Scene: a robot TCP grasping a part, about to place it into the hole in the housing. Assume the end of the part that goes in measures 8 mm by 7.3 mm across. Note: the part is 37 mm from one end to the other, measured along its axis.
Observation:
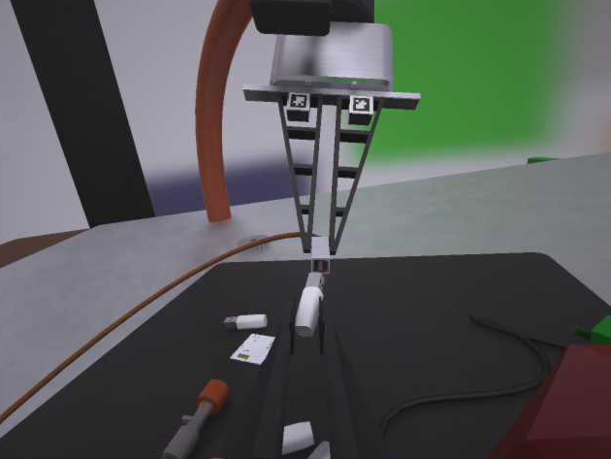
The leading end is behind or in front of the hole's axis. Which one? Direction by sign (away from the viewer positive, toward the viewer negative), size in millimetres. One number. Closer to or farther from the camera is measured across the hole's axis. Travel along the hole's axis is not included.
4.5
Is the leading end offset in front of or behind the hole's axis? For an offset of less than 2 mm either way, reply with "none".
behind
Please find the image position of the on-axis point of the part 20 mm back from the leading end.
(310, 304)
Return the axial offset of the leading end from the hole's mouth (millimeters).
4.0
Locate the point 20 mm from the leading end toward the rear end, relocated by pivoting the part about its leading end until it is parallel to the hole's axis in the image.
(317, 299)
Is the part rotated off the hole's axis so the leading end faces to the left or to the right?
right
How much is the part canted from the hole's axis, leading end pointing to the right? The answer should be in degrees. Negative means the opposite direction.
12
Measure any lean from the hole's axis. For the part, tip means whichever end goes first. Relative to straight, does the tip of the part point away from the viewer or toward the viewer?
toward
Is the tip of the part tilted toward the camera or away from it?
toward
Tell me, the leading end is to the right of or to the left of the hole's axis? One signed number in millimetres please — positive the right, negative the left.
-2.0
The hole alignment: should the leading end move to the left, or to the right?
right
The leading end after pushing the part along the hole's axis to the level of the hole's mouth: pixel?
(317, 272)
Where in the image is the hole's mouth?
(320, 266)
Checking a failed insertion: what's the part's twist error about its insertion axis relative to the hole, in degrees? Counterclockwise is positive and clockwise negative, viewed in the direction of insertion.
21°
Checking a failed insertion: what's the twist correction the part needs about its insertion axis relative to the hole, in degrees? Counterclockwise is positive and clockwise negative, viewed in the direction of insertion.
-21°
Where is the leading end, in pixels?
(317, 276)
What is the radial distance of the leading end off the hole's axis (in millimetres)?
4.9
